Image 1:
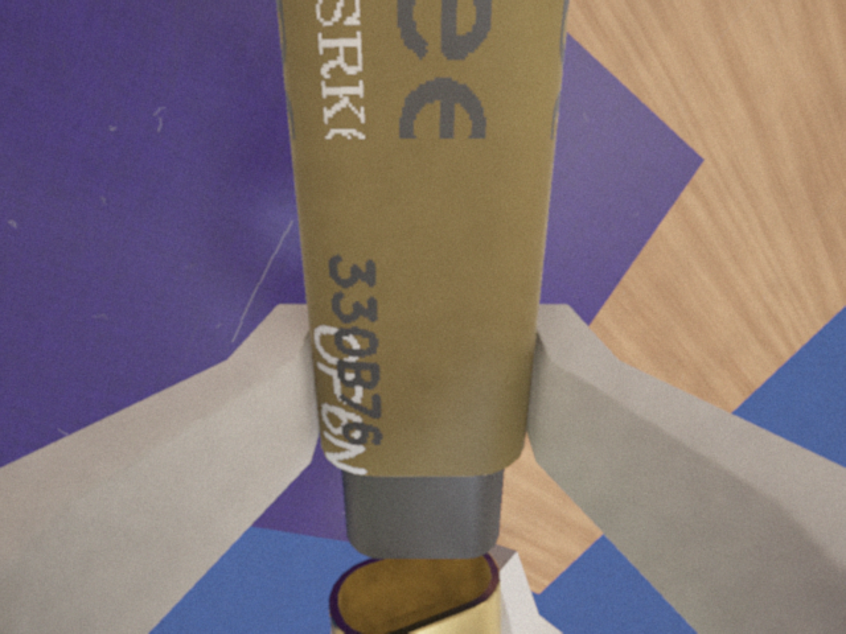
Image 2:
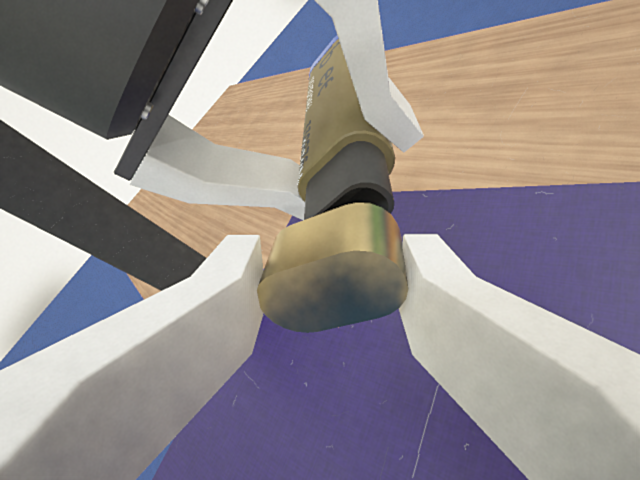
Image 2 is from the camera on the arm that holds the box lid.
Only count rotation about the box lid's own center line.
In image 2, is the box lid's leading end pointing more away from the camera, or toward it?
Away
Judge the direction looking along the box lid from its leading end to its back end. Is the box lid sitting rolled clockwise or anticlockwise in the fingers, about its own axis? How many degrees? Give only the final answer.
Clockwise, 25°
